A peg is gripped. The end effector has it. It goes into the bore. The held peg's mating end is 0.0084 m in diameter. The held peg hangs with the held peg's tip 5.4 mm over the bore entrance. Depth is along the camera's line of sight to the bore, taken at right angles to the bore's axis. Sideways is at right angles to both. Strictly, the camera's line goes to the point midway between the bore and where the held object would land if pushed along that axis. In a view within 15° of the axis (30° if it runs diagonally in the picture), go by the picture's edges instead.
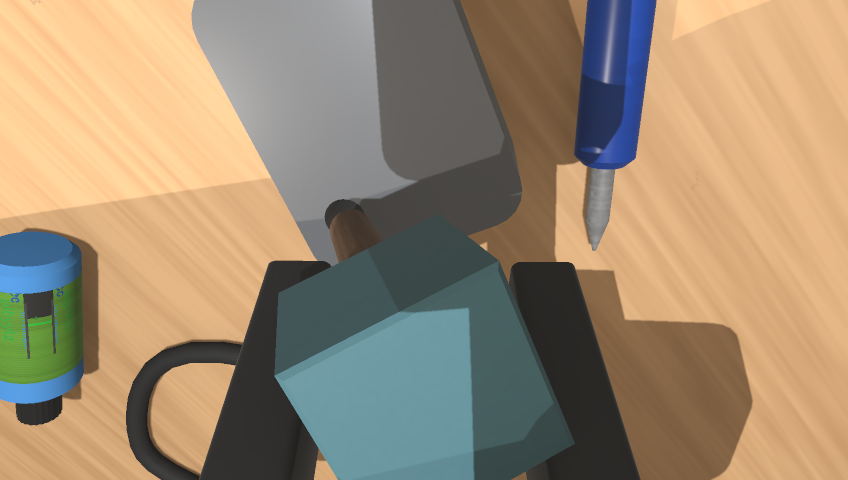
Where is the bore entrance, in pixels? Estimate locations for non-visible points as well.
(345, 219)
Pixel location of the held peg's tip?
(351, 230)
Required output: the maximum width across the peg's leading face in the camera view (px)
43 px
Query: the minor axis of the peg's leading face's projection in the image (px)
41 px
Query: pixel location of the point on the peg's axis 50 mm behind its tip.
(397, 328)
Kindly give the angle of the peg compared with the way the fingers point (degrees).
28°
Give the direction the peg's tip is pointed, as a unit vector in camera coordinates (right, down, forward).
[-0.23, -0.24, 0.94]
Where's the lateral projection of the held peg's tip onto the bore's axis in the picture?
(339, 229)
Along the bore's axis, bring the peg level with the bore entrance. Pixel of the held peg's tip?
(356, 220)
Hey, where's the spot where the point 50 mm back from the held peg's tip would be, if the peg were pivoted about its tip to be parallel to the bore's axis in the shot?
(258, 393)
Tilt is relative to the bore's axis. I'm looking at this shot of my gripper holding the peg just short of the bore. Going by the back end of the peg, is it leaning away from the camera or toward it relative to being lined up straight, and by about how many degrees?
Toward the camera, 18°
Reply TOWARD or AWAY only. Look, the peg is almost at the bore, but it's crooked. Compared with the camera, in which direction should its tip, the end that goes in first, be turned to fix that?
TOWARD
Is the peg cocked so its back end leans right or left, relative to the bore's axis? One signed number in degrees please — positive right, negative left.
11
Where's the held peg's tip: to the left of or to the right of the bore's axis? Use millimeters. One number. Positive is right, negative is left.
2.1
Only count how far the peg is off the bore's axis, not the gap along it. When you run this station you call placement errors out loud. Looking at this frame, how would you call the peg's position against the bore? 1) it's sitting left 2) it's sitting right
2
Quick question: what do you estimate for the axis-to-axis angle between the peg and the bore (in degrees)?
21°
